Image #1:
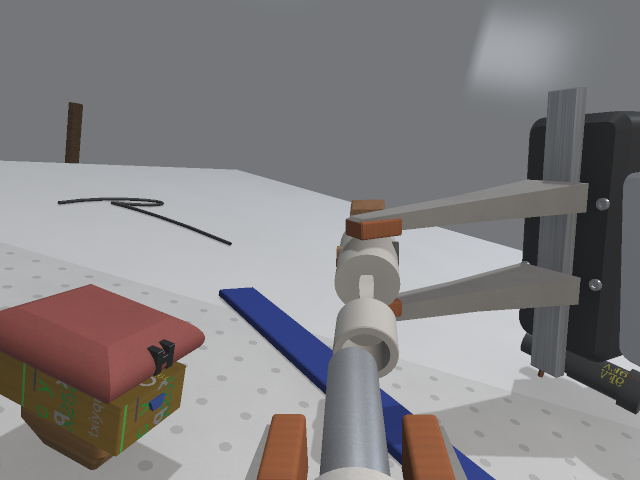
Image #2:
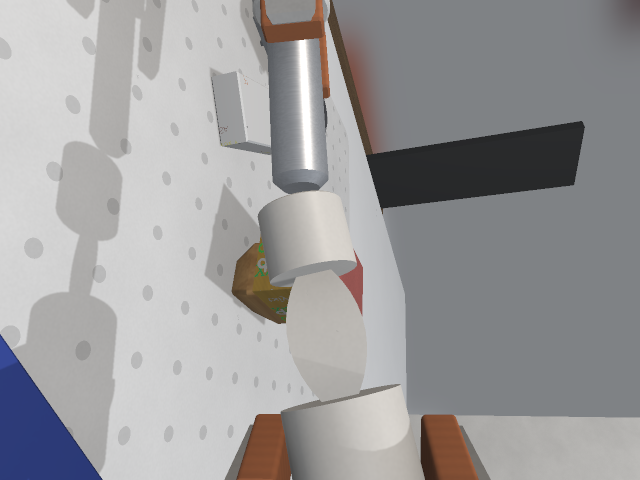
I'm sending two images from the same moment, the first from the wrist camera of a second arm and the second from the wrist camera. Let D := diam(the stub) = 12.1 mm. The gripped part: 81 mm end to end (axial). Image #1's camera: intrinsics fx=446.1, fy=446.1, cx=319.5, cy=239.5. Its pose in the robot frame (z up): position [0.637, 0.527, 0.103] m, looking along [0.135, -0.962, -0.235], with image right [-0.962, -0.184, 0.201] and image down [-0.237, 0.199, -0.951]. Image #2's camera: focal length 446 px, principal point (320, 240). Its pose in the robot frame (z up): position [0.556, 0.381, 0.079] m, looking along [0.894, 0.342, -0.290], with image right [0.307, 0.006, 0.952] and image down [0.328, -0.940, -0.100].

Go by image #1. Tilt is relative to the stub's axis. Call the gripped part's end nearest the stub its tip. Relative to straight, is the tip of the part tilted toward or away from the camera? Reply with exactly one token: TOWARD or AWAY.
AWAY
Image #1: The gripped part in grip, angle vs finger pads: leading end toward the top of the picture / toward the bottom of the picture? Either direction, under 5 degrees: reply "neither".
Down
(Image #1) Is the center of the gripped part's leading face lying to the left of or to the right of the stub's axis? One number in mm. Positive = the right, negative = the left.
+3.4
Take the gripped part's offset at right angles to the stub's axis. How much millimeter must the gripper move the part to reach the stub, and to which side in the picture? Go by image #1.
3.4 mm to the left
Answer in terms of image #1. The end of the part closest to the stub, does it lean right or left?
It leans left.
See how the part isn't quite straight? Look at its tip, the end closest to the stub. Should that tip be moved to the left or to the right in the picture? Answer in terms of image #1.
Right
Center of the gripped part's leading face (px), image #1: (365, 354)
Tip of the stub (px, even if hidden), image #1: (352, 364)
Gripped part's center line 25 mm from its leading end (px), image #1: (366, 303)
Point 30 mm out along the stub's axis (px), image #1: (351, 314)
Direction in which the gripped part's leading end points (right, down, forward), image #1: [-0.11, 0.40, -0.91]
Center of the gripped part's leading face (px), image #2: (299, 208)
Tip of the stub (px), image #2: (301, 188)
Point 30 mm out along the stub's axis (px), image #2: (308, 331)
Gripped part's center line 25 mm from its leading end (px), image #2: (326, 330)
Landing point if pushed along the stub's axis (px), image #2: (298, 183)
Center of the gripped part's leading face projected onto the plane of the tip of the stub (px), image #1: (366, 365)
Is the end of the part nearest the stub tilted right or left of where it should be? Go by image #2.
left
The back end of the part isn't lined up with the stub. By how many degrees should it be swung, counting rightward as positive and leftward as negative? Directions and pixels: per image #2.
-9°
